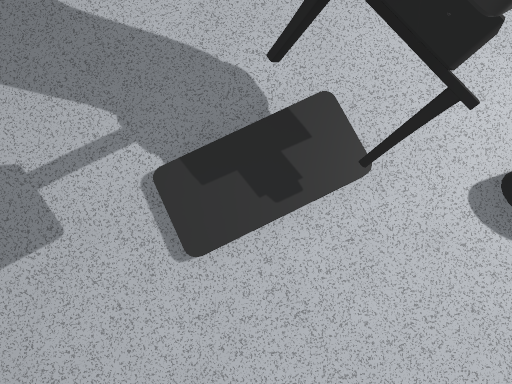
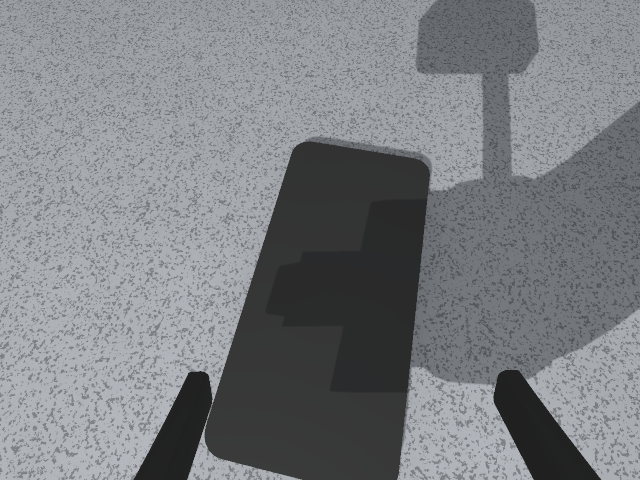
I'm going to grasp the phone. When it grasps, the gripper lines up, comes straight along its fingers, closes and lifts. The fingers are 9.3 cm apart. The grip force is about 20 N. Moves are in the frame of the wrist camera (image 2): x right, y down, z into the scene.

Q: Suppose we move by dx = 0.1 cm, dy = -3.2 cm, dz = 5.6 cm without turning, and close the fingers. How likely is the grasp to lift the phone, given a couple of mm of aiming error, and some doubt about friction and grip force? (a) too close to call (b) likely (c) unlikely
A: c

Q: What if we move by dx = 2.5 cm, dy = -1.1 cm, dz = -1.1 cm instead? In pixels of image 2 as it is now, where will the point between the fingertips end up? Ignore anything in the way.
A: (441, 362)
